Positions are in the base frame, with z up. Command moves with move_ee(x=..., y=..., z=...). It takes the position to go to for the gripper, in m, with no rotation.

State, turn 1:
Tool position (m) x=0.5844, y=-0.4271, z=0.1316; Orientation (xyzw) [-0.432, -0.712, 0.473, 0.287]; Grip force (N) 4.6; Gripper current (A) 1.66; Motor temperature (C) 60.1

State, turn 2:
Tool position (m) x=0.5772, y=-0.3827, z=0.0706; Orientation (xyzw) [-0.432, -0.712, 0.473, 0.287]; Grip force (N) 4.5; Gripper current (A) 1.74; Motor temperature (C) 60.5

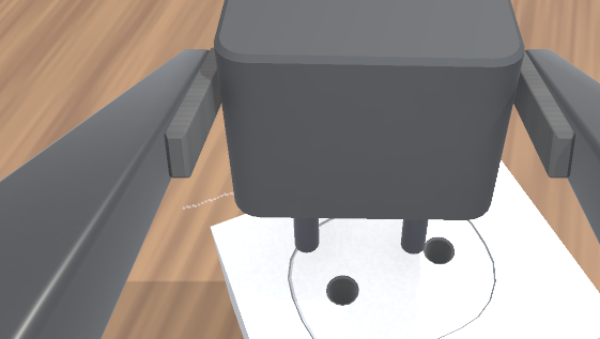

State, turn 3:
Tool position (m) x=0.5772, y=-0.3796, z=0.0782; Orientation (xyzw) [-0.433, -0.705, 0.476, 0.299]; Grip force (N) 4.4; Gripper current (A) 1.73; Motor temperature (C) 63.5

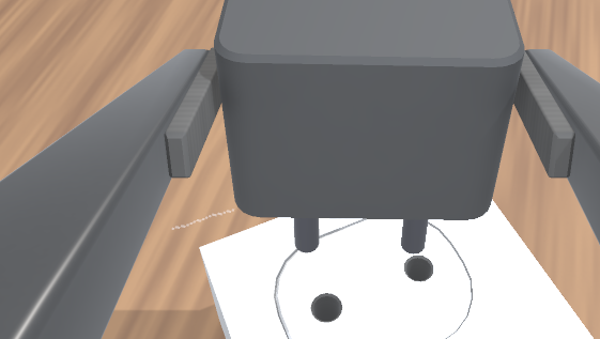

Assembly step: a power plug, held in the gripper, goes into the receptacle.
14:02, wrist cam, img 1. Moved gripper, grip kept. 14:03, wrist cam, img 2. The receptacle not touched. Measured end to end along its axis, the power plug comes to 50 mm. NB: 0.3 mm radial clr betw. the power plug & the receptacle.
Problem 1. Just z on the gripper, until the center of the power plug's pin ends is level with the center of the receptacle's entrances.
move_ee(x=0.5772, y=-0.3796, z=0.0693)

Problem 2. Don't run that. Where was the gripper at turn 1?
x=0.5844, y=-0.4271, z=0.1316

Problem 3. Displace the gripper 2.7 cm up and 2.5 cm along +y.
move_ee(x=0.5772, y=-0.3546, z=0.1052)
